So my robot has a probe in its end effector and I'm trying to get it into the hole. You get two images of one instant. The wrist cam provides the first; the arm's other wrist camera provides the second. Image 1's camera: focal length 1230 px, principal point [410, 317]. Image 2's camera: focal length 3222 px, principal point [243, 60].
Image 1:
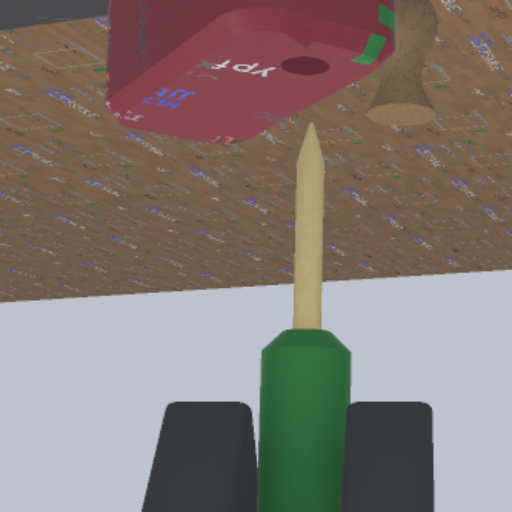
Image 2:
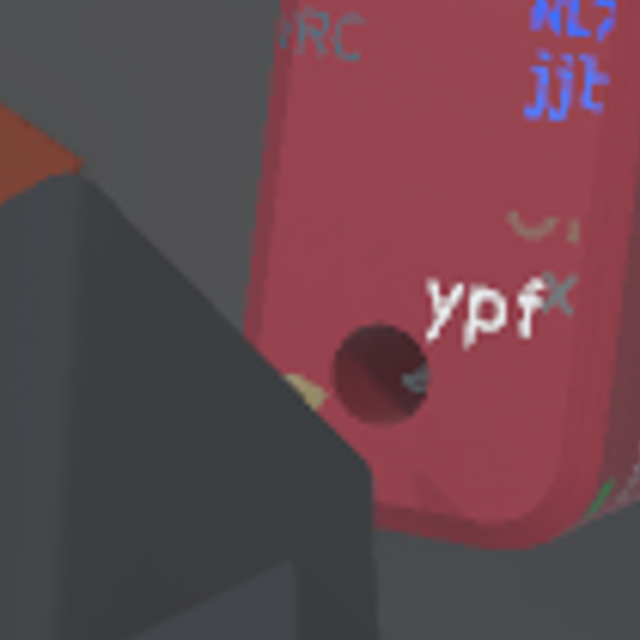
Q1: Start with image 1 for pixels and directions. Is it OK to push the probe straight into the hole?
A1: Yes. It's lined up and straight, so guide it straight in.
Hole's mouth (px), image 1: [305, 66]
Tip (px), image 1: [311, 123]
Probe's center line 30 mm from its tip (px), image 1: [305, 417]
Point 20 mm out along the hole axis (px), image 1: [302, 256]
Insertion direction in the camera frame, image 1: [0.00, -0.99, 0.16]
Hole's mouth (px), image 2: [380, 375]
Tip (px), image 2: [321, 394]
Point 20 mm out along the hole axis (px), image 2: [215, 421]
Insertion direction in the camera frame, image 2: [0.40, -0.01, 0.92]
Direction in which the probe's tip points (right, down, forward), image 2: [0.39, 0.00, 0.92]
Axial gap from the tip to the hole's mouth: 6.1 mm
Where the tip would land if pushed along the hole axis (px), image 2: [368, 381]
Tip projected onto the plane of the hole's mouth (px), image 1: [312, 66]
